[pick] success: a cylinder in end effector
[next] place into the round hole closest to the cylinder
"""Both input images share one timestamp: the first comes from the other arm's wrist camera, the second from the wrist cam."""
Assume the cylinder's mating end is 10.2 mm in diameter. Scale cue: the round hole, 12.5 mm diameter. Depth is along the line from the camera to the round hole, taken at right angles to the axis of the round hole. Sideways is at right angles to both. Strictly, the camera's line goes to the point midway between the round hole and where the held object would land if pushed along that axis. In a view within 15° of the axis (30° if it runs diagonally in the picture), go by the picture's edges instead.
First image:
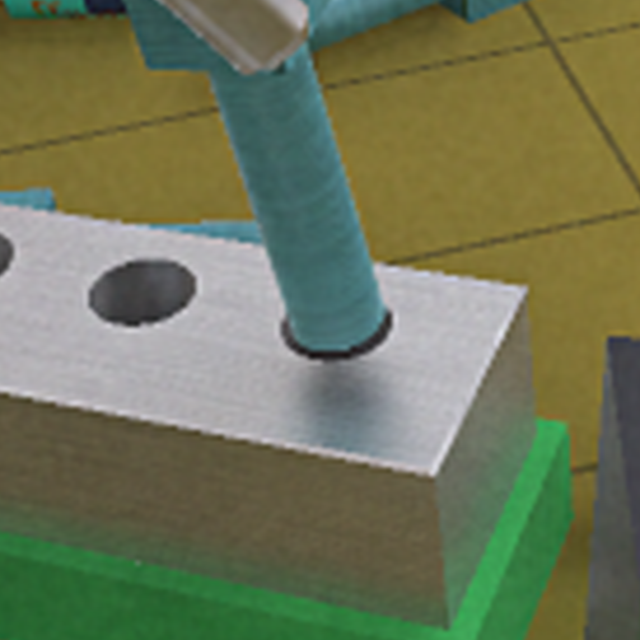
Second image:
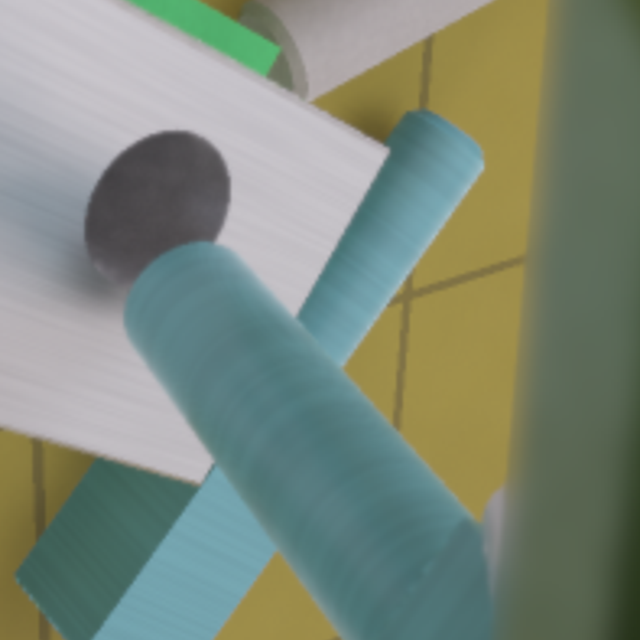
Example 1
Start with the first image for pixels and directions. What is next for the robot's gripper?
Swing the cylinder's rear end 8° right and 4° farther from the camera, pivoting on its leading end. Move the cylinder 5.2 mm farther from the camera. Then guide it straight in.
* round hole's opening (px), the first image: (336, 324)
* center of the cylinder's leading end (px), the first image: (341, 326)
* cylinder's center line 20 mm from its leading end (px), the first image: (296, 183)
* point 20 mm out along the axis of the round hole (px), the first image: (318, 173)
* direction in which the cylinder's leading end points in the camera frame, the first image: [0.24, 0.82, 0.52]
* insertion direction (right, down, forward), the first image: [0.10, 0.87, 0.48]
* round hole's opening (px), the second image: (159, 210)
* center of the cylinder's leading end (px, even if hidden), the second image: (182, 296)
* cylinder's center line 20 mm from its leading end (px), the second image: (305, 450)
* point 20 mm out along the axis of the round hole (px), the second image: (320, 330)
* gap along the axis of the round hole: 3.8 mm
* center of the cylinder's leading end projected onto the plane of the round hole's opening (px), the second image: (155, 275)
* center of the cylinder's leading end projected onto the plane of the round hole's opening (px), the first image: (344, 354)
